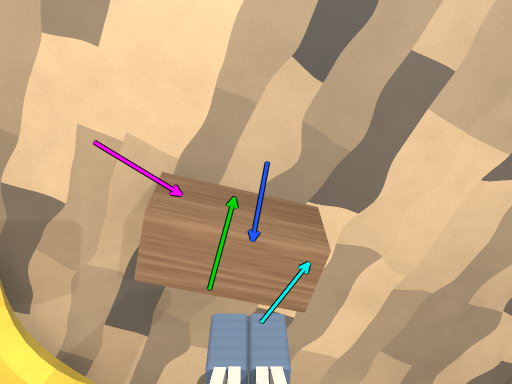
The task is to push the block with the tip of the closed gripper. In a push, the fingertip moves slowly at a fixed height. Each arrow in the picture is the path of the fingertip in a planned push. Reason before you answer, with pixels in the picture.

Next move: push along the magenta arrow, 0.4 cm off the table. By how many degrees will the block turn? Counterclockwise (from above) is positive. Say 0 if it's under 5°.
Center of mass: (232, 241)
Path: (95, 142) to (180, 194)
Looking along the push, its line passes 0.1 cm right of the center of mass.
That leaves almost no lever to turn it.
Answer: 0
